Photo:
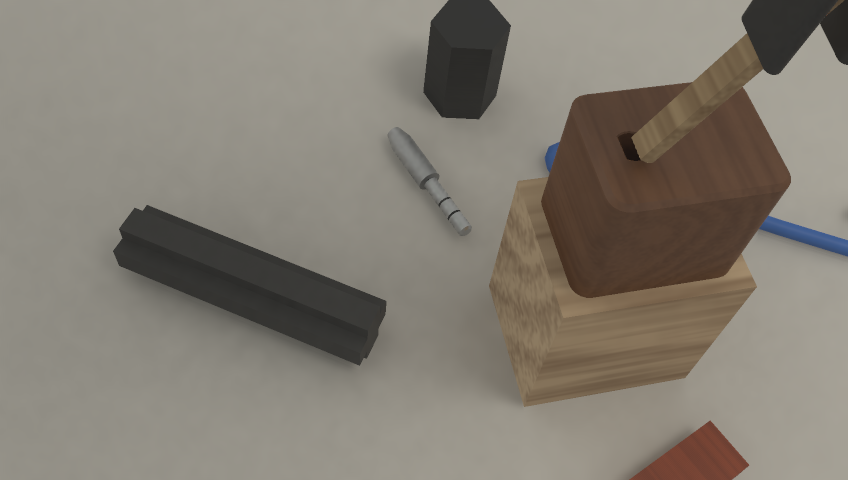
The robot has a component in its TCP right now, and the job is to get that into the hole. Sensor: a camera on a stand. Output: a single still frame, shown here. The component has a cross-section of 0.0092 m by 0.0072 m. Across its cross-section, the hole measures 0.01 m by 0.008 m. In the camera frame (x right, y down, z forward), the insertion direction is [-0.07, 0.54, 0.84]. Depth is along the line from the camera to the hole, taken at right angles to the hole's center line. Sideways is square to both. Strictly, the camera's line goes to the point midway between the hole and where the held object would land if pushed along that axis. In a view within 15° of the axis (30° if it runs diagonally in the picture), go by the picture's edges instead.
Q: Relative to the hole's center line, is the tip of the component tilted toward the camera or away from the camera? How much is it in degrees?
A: toward, 14°
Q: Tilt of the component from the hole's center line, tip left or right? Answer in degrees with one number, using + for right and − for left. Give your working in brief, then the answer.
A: Tip at [641, 150]
30 mm back along its center line: [721, 80]
If it were straight, that would be at [676, 74]
The difference has a component of 45.1 px right
At about 4.11 px/mm, that's 45.1 / 4.11 = 11.0 mm
Its top leans asin(11.0 / 30) = 22° that way, so its tip points left
Answer: -22
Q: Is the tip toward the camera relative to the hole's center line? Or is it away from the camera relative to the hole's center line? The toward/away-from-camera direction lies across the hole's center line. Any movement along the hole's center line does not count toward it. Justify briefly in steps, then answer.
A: Tip at [641, 150], hole at [632, 145]
Gap along the axis ≈ 3.9 mm
Pushed straight in, it lands at [637, 158]
Its miss has a component of 10.1 px toward the camera
Scale that way ≈ 2.69 px/mm
Offset = 10.1 / 2.69 = 3.8 mm
Answer: toward
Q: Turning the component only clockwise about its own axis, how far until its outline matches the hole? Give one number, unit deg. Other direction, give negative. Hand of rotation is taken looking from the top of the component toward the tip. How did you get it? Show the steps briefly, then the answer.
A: Across its tip, its midline runs from [636, 136] to [647, 163]
Matched to the hole, that would run from [636, 137] to [647, 163]
So it's rolled about 1° counterclockwise
Answer: 1
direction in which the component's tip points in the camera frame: [-0.50, 0.51, 0.70]
